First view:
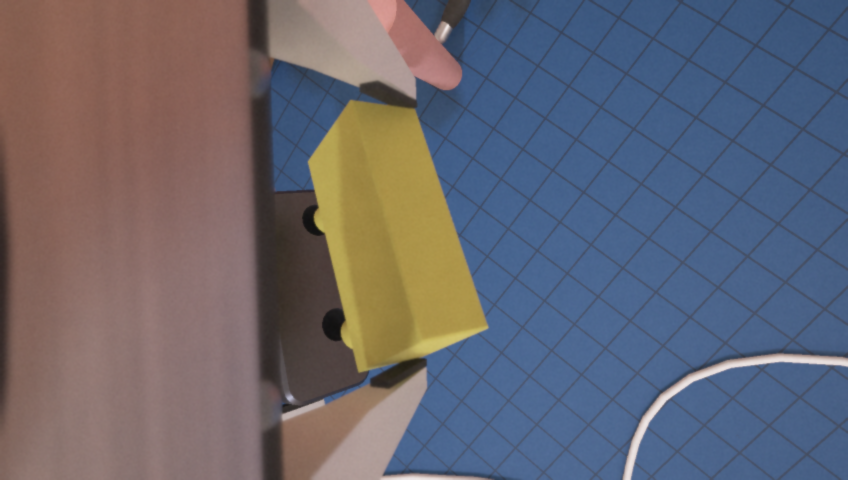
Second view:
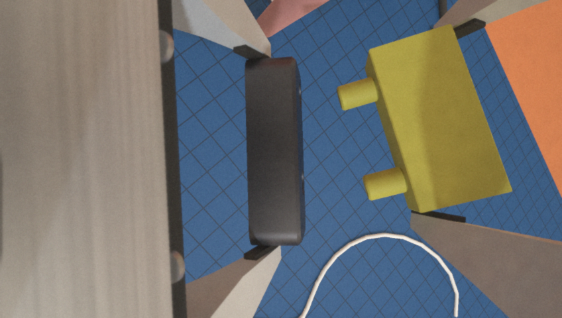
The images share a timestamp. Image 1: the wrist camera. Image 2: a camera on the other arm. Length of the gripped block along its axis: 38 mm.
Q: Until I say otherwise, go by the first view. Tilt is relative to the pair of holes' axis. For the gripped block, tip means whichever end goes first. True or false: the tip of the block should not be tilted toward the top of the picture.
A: False
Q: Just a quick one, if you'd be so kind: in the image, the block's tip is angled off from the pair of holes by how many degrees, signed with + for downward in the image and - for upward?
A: +14°
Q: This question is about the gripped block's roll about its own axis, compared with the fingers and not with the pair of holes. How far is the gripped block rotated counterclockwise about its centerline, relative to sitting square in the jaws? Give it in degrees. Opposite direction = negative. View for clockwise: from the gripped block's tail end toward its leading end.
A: 1
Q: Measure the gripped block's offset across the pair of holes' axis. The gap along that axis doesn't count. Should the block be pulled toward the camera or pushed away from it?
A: pushed
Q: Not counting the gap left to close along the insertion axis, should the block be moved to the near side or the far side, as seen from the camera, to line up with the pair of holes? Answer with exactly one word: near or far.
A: far
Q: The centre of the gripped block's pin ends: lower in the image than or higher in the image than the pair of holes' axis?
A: lower
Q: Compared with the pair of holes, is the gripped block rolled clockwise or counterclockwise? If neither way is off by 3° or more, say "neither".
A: clockwise
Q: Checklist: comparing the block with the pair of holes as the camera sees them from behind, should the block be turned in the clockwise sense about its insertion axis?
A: No
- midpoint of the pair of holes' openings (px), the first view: (326, 271)
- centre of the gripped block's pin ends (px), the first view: (341, 275)
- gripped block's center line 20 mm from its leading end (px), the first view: (376, 244)
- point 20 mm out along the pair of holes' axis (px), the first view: (361, 261)
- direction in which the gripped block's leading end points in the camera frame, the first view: [-0.53, 0.43, 0.73]
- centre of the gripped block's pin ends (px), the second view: (352, 142)
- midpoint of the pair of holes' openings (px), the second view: (301, 138)
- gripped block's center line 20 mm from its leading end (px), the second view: (411, 126)
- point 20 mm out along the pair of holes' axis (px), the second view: (357, 136)
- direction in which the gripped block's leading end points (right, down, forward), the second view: [-0.95, 0.27, 0.15]
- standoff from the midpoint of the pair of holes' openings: 17.5 mm
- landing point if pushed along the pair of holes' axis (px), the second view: (300, 144)
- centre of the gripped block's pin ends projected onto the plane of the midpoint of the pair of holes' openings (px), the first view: (311, 283)
